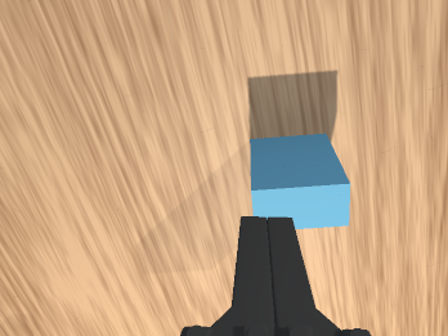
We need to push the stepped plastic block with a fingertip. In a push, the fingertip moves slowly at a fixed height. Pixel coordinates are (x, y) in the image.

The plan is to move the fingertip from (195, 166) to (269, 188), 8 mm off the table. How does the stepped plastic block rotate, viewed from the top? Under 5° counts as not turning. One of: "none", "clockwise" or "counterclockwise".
counterclockwise
